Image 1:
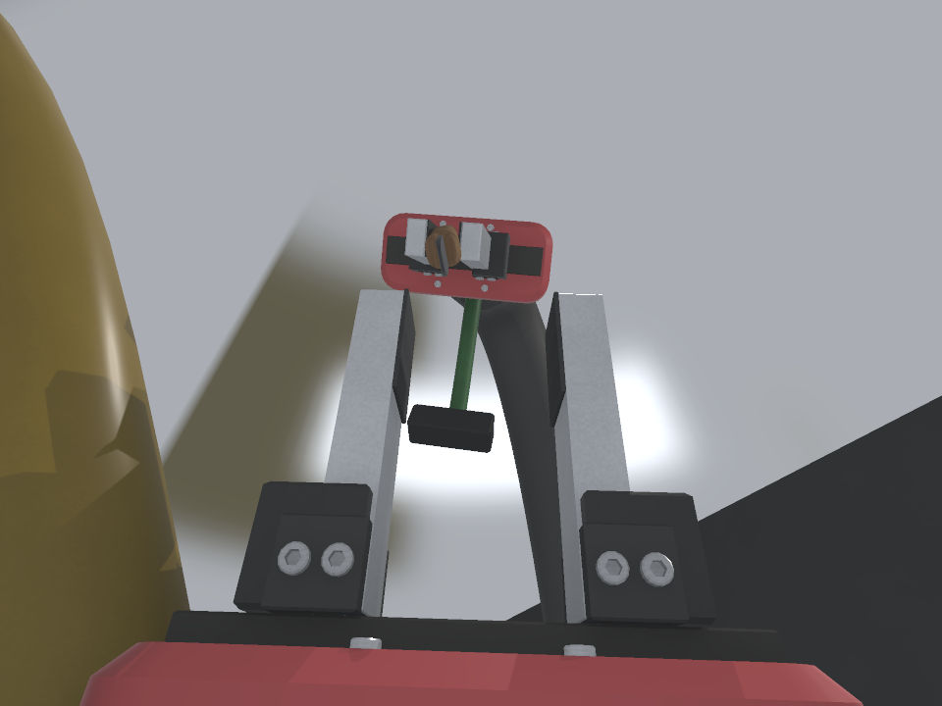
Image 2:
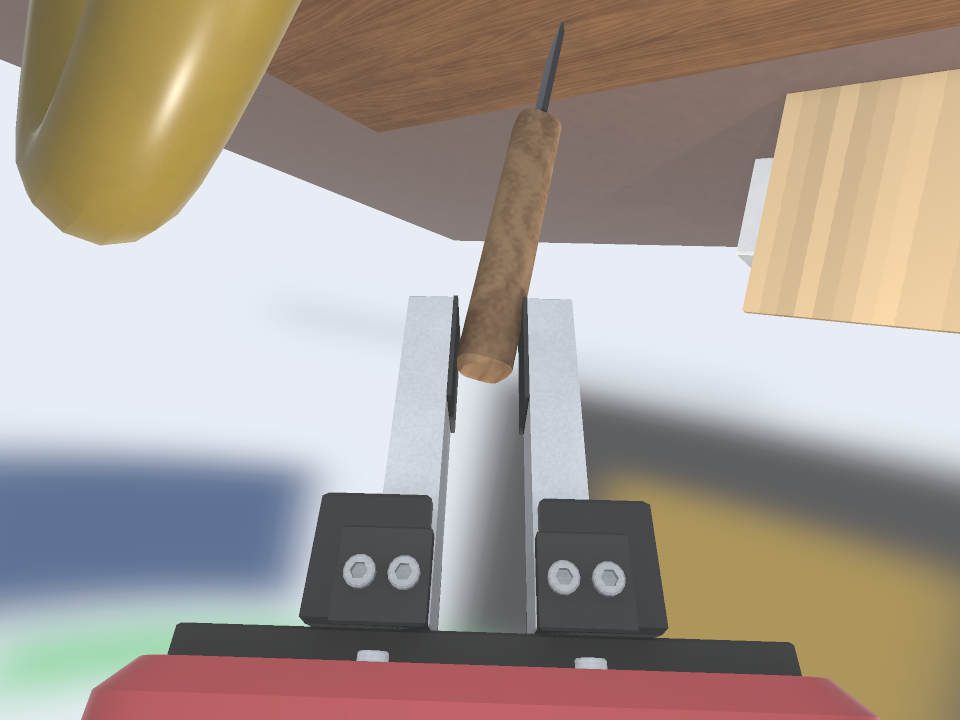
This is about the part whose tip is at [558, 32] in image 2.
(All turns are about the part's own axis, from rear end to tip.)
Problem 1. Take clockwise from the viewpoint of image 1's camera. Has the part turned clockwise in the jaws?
no
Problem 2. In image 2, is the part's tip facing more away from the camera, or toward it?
away
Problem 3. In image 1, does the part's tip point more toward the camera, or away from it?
toward
